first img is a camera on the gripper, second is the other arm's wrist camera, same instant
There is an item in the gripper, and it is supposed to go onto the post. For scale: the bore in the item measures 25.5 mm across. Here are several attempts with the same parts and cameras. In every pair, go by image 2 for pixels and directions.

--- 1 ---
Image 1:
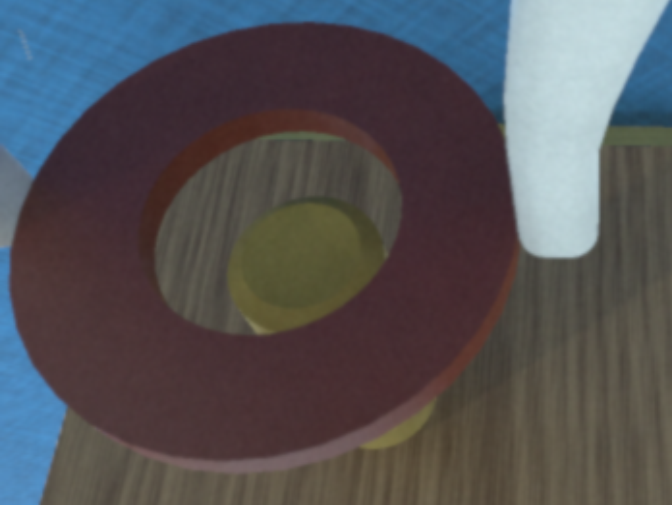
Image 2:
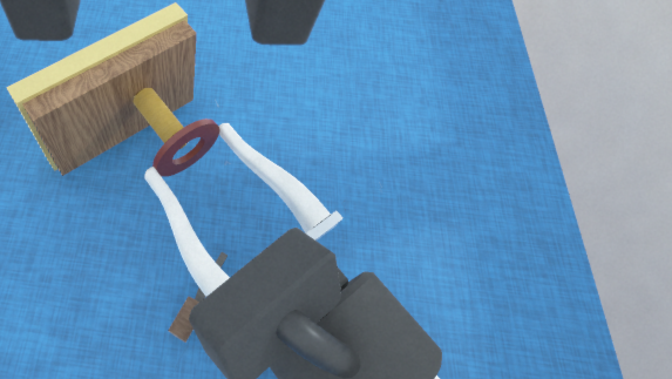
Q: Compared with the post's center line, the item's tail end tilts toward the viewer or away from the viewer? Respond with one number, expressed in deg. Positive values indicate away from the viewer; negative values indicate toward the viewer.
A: 0
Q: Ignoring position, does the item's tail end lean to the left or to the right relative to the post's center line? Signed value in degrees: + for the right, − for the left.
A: 0
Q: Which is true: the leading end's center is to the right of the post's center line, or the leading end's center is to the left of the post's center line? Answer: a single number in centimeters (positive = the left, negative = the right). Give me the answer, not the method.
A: -0.11
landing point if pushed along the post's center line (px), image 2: [183, 144]

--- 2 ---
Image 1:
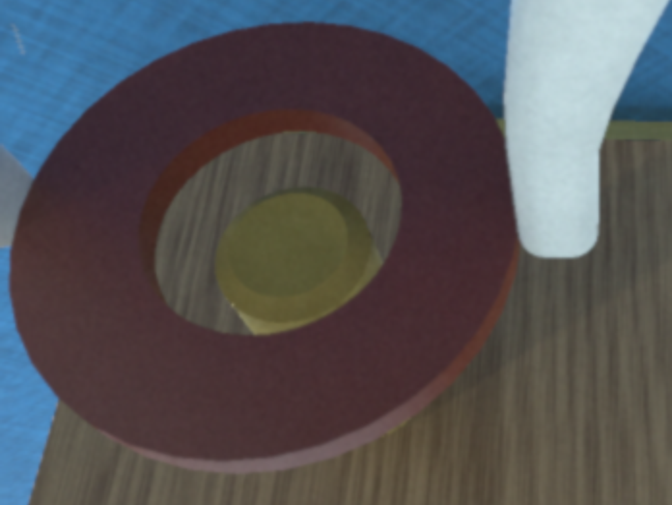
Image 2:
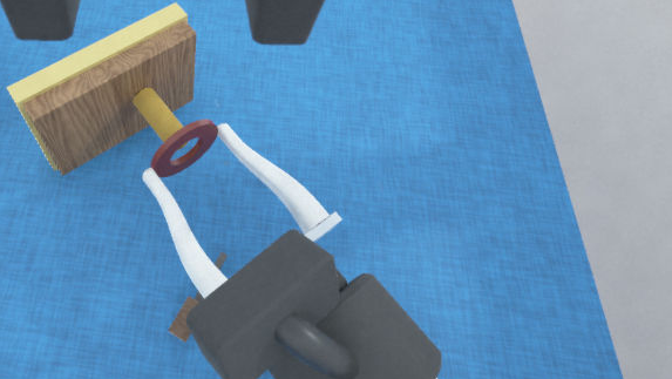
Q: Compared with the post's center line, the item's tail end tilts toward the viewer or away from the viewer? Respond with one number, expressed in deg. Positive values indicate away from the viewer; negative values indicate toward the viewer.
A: 0
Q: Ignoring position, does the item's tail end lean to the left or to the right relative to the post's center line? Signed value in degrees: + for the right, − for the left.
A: 0
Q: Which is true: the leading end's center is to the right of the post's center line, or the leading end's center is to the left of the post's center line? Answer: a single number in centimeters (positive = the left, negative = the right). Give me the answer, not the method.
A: 0.00
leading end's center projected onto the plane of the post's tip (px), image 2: [181, 144]
